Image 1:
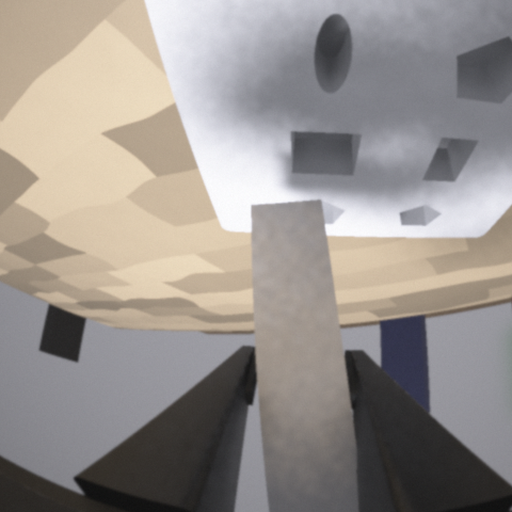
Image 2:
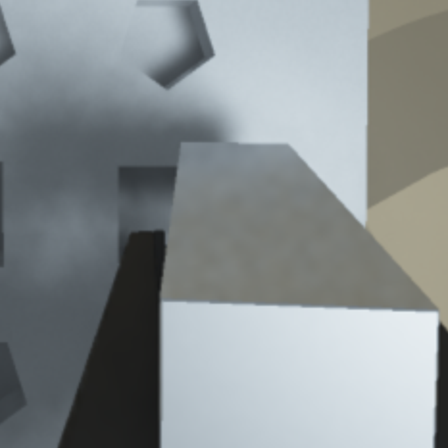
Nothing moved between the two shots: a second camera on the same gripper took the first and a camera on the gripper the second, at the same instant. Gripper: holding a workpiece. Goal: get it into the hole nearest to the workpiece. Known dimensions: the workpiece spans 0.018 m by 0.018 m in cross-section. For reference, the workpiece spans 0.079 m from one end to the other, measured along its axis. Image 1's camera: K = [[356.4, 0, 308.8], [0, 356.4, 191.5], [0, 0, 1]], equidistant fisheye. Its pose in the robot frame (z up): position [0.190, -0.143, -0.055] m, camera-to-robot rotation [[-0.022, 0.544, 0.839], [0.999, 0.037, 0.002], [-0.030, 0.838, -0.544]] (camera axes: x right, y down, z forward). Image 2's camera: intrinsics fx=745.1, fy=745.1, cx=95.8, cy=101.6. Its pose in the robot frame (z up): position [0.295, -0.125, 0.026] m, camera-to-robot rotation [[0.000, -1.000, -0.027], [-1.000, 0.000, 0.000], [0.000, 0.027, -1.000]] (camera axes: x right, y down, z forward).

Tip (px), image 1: (287, 220)
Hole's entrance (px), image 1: (324, 155)
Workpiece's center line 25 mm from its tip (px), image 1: (294, 307)
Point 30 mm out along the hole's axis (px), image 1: (323, 252)
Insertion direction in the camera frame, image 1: [0.03, -0.84, 0.54]
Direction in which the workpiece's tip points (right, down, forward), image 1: [-0.10, -0.80, 0.58]
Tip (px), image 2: (233, 194)
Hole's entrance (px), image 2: (167, 214)
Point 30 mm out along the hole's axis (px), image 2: (185, 249)
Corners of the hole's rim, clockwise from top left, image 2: (118, 166), (215, 166), (215, 263), (118, 263)
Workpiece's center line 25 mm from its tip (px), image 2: (243, 231)
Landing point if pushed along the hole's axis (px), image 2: (216, 180)
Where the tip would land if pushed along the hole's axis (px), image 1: (291, 167)

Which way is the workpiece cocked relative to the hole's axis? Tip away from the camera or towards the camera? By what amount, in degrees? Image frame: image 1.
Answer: 3° away

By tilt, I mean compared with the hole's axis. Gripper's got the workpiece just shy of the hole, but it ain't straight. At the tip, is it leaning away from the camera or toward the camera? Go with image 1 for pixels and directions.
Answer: Away

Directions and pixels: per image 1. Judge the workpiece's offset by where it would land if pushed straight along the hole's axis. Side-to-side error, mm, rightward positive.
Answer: -9.6 mm

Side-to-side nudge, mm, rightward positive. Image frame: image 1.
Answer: 9.6 mm

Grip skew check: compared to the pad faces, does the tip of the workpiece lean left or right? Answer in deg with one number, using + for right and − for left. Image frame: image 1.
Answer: -8

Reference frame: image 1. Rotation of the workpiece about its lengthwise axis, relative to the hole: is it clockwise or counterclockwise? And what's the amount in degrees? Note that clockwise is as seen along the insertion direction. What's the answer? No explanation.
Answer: 0°

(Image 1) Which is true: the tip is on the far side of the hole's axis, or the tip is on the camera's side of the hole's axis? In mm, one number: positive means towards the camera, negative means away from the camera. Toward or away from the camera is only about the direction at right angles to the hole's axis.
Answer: -6.7

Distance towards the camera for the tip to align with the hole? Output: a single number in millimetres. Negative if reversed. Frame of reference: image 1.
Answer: 6.7

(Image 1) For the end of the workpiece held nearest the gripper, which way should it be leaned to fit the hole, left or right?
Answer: left

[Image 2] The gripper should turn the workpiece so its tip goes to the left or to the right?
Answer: So the tip goes to the left.
